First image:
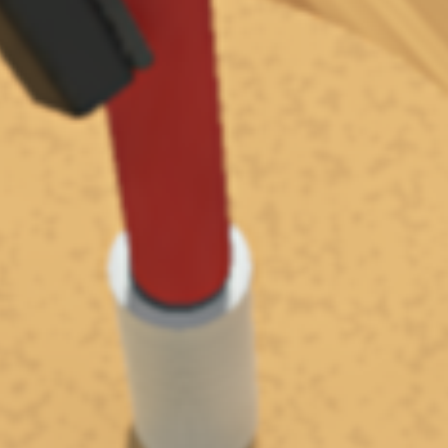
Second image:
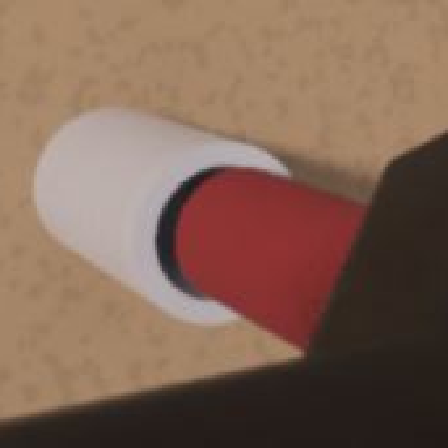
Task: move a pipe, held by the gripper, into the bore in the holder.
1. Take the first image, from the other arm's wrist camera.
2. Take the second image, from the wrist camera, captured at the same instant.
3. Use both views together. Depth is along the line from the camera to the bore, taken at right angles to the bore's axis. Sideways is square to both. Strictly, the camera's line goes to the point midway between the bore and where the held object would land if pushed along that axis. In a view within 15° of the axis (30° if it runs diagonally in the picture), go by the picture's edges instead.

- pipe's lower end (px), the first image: (181, 257)
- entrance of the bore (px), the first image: (179, 266)
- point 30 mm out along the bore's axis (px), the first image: (162, 120)
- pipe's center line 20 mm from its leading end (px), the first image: (170, 162)
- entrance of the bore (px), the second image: (220, 232)
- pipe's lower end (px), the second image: (240, 233)
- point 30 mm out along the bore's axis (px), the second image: (353, 294)
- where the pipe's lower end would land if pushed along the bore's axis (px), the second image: (228, 228)
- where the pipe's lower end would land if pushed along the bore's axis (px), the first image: (183, 271)

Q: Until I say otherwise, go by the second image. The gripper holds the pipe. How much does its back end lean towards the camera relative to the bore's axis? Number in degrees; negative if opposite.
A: -1

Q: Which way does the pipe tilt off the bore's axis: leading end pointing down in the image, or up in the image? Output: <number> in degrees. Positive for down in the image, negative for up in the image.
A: 0

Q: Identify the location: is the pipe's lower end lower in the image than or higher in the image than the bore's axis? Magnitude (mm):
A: 0.6 mm higher

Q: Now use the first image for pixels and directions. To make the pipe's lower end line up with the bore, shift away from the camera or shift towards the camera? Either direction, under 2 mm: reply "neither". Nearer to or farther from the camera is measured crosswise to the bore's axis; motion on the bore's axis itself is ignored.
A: neither

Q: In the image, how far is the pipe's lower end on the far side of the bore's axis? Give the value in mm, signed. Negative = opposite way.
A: -0.6

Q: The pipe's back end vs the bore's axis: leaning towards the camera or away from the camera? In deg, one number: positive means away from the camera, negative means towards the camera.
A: -1
